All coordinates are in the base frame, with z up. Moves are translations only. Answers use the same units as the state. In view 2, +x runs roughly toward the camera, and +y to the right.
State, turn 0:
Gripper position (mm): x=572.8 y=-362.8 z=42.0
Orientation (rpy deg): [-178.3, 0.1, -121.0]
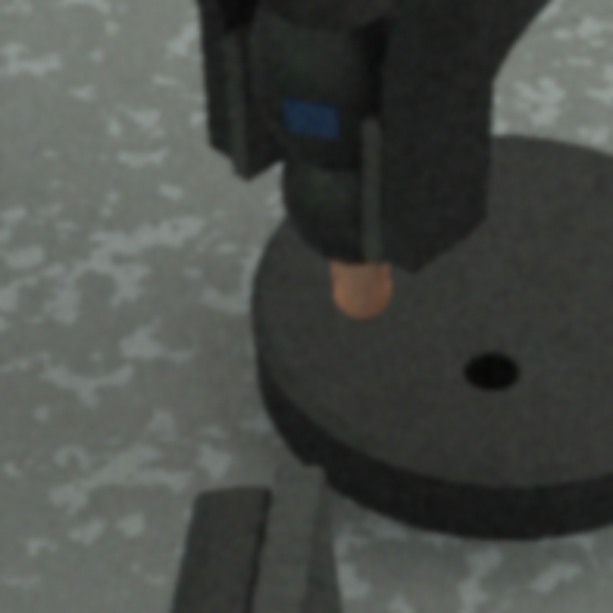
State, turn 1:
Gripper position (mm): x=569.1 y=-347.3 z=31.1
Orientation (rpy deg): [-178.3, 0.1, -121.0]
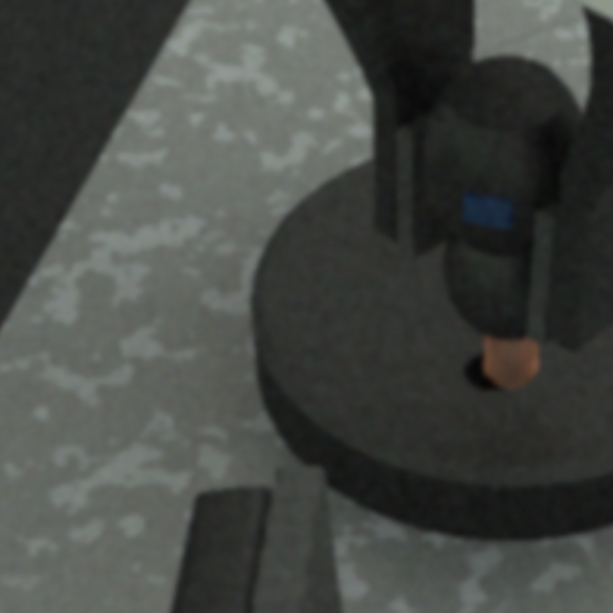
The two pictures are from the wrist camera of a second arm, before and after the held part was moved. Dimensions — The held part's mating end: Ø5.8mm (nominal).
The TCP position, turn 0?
x=572.8 y=-362.8 z=42.0

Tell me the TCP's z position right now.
31.1

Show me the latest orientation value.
[-178.3, 0.1, -121.0]
